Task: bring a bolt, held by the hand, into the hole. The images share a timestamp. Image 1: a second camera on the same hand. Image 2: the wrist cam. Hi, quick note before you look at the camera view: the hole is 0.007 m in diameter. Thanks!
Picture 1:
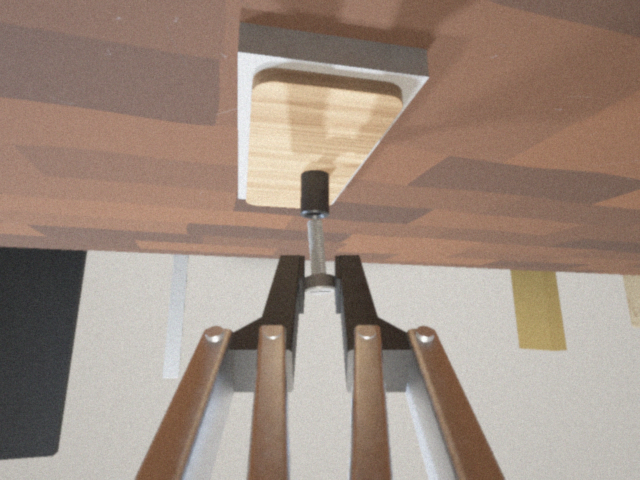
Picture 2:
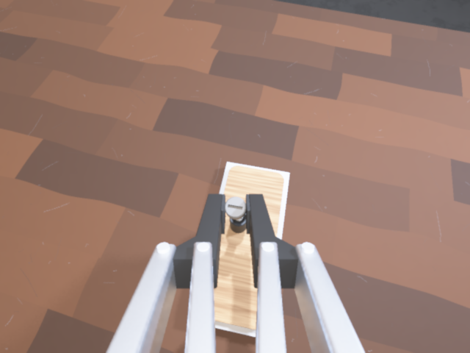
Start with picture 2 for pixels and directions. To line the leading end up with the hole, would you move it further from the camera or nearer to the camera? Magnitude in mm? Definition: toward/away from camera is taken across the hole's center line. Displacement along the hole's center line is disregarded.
0 mm
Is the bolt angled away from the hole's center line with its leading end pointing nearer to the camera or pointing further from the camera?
Further
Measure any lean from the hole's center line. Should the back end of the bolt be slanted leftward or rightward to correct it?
It should be slanted rightward.
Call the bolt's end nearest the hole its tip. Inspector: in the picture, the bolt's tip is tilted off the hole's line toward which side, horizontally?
Right
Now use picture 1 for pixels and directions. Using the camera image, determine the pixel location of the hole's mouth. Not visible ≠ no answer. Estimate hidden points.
[314, 215]
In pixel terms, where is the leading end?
[314, 221]
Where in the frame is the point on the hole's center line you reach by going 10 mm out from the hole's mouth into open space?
[314, 240]
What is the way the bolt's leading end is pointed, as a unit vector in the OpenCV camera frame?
[-0.08, -0.92, 0.38]
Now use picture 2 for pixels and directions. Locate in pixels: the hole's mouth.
[238, 217]
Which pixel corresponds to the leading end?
[238, 216]
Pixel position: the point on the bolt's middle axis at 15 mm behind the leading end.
[236, 211]
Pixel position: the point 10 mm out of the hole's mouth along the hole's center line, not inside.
[238, 211]
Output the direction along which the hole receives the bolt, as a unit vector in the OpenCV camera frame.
[0.00, 0.45, 0.89]
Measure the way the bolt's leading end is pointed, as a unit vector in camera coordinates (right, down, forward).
[0.08, 0.32, 0.95]
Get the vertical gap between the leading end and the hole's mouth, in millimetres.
3 mm
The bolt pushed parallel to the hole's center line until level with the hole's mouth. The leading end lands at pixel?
[238, 217]
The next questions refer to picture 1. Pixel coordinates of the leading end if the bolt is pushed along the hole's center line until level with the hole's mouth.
[314, 215]
